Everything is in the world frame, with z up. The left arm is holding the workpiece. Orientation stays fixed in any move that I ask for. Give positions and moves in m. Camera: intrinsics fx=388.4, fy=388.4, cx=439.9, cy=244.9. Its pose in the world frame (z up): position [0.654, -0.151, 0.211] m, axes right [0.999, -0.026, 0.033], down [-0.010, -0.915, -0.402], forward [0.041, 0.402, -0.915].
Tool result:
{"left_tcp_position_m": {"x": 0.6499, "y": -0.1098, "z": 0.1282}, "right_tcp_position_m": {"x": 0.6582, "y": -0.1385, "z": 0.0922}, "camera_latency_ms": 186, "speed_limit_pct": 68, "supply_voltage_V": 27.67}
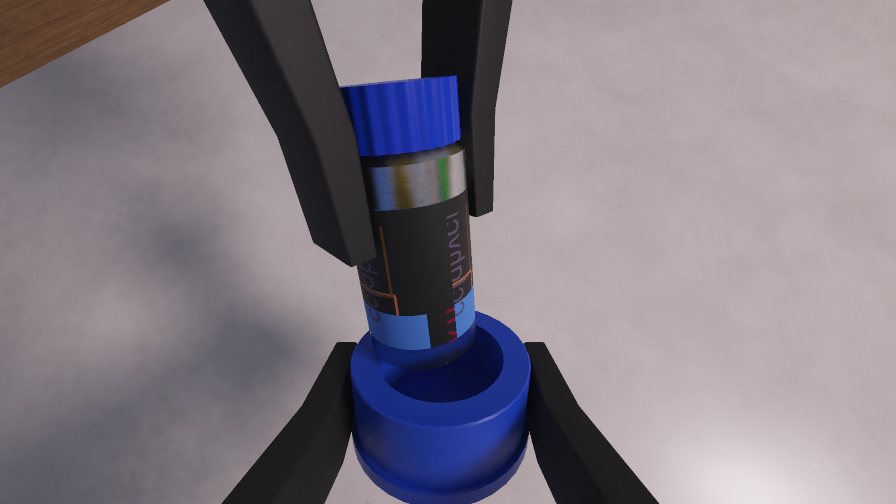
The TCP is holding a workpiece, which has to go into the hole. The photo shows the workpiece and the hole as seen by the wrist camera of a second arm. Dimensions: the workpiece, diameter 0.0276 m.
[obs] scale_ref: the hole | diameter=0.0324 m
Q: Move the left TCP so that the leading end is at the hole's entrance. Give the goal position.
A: {"x": 0.6538, "y": -0.1141, "z": 0.1306}
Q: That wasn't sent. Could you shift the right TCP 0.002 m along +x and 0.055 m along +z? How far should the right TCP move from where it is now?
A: {"x": 0.0020, "y": 0.0000, "z": 0.0550}
